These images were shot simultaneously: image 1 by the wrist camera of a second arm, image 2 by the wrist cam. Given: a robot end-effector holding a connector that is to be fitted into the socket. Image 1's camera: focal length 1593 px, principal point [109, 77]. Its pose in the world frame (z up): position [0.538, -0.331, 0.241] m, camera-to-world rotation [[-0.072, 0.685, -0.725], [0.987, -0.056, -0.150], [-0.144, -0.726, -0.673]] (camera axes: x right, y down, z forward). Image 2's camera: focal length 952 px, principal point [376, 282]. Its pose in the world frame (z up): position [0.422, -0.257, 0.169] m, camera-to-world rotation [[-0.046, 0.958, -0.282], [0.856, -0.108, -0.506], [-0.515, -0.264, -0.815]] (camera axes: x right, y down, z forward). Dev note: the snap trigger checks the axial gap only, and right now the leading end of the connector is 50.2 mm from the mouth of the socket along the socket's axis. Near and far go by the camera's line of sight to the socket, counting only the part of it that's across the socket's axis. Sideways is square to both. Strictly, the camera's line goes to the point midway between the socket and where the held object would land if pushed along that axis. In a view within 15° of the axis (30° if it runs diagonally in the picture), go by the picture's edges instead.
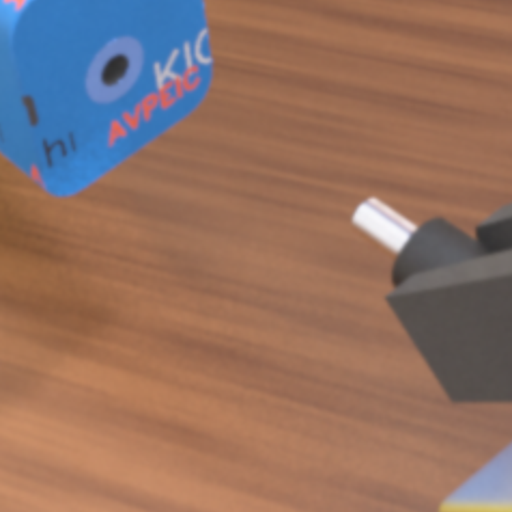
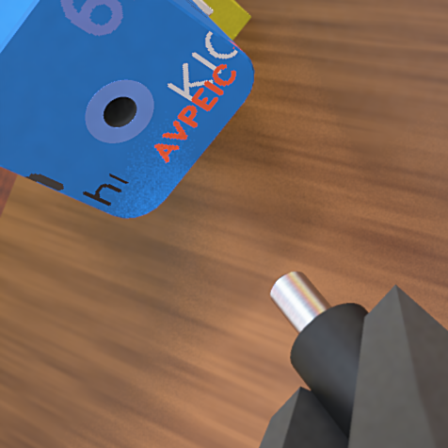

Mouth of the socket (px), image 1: [114, 70]
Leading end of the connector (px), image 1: [361, 212]
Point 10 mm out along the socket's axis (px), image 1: [155, 99]
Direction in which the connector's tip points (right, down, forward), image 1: [-0.63, -0.46, 0.63]
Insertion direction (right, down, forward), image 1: [-0.63, -0.46, 0.63]
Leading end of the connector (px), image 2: [285, 284]
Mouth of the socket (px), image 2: [120, 112]
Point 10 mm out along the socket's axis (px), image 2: [146, 145]
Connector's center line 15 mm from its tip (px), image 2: [347, 359]
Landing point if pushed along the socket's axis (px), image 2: [127, 90]
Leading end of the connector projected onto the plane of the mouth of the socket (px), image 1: [131, 51]

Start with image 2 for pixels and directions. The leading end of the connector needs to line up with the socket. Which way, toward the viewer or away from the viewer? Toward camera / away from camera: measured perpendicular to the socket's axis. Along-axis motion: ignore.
Away

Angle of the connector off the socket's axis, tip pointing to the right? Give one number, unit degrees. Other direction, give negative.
0

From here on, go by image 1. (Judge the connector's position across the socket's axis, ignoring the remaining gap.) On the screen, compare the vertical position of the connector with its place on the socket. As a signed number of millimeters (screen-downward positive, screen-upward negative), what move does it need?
+4.0 mm
